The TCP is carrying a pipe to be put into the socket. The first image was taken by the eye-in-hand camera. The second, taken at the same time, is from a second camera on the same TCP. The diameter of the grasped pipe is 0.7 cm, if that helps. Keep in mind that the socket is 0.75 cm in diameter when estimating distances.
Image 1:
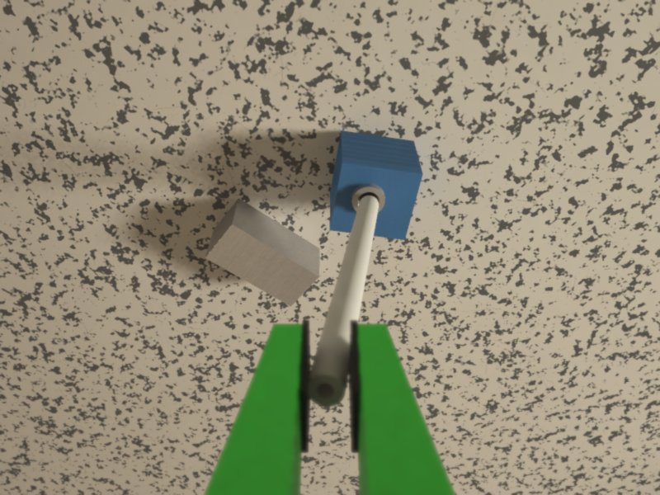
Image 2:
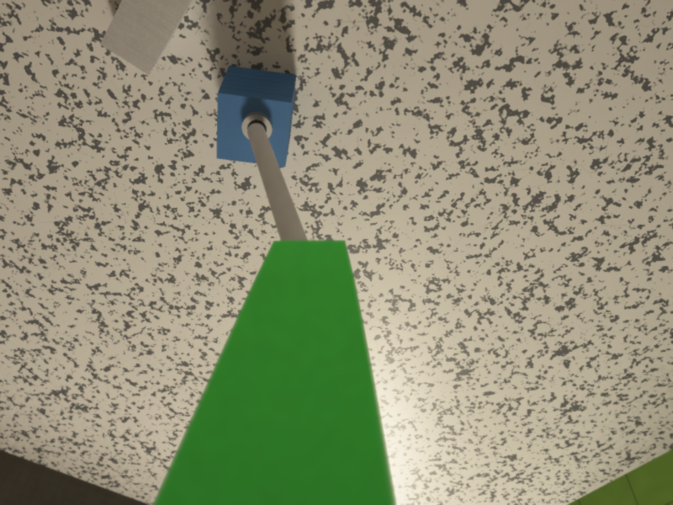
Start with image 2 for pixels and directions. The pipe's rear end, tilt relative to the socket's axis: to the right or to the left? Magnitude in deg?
right, 11 degrees
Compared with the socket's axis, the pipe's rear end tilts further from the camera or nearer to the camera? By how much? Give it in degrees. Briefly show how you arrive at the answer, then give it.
Tip at (256, 131)
50 mm back along its center line: (273, 182)
If it were straight, that would be at (237, 201)
The difference has a component of 25.1 px nearer to the camera
At about 2.53 px/mm, that's 25.1 / 2.53 = 9.9 mm
Its rear end leans asin(9.9 / 50) = 11° that way, so its tip points further from the camera
So: nearer, 11 degrees
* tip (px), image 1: (369, 205)
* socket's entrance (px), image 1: (368, 201)
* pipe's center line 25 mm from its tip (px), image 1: (363, 226)
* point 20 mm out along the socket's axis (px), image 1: (371, 231)
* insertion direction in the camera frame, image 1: [0.00, -0.57, 0.82]
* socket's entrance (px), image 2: (256, 128)
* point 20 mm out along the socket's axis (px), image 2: (250, 153)
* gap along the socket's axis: 2.5 mm
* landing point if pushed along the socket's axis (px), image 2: (256, 128)
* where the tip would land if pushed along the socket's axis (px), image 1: (368, 201)
